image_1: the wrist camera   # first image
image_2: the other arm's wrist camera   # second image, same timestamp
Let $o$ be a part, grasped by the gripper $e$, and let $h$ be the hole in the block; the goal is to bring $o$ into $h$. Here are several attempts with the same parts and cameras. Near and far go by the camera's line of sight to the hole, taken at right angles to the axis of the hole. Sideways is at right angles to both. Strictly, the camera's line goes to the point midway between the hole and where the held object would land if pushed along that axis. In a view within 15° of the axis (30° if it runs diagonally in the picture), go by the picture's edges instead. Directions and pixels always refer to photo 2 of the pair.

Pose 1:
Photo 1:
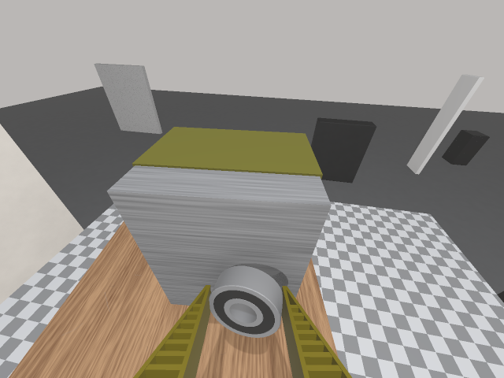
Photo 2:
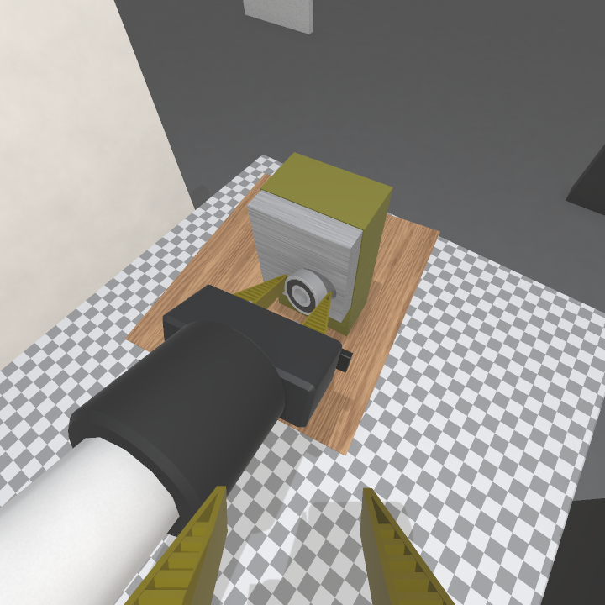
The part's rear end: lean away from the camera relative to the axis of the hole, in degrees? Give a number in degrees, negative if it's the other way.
-9

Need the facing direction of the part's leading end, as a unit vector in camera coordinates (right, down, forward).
[0.65, -0.51, 0.57]

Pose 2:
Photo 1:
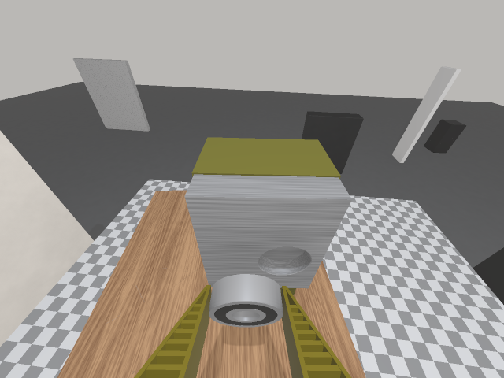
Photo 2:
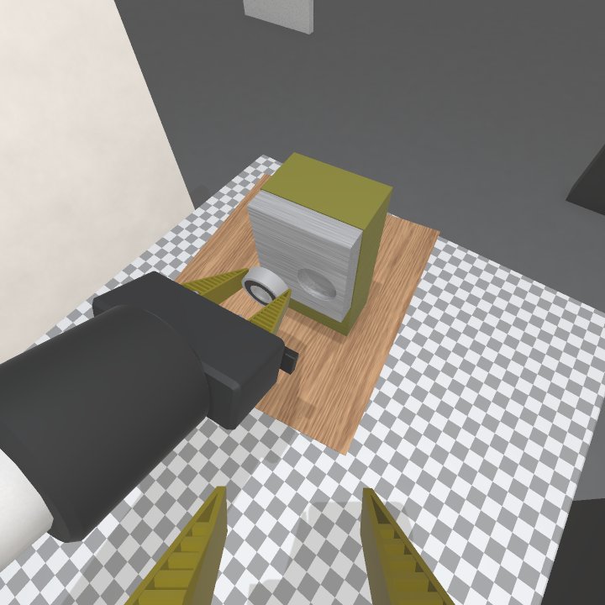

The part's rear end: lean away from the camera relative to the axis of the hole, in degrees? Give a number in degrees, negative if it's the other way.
0

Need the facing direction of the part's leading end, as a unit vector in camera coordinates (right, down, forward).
[0.51, -0.74, 0.44]

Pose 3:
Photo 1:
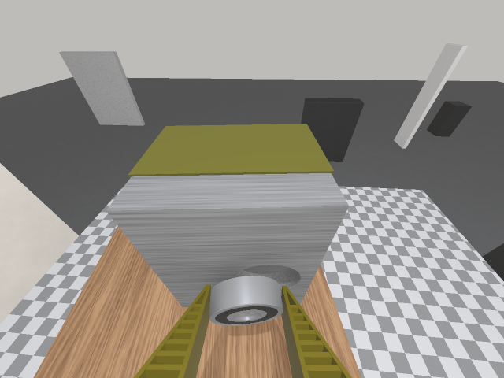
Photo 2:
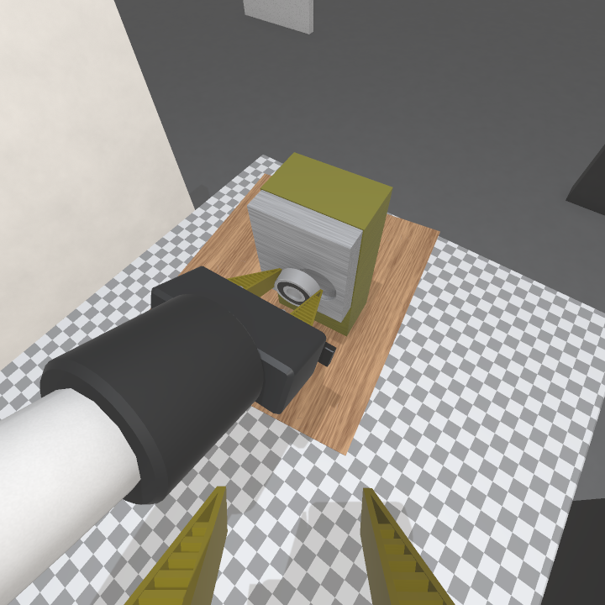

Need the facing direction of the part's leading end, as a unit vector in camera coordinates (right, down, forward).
[0.44, -0.78, 0.44]

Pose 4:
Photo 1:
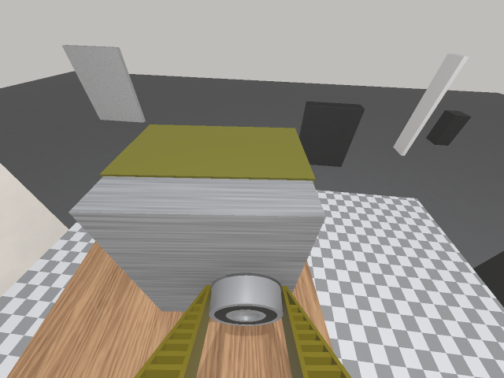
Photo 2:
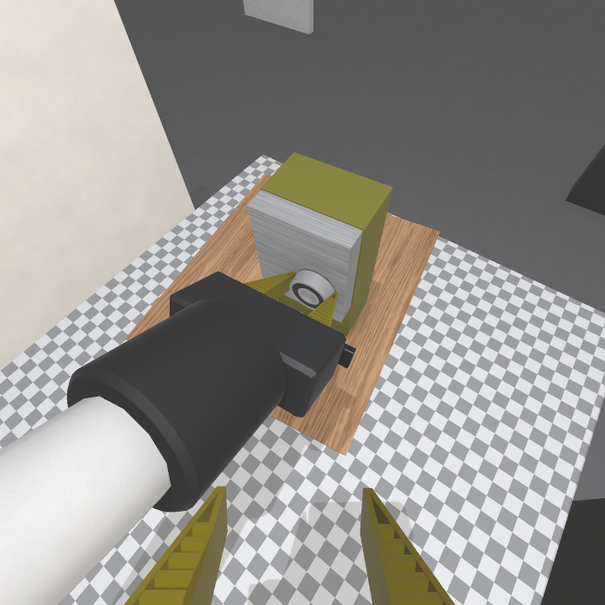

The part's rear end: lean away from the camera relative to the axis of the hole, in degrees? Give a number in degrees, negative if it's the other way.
0

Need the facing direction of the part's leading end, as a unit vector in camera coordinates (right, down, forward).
[0.51, -0.74, 0.44]
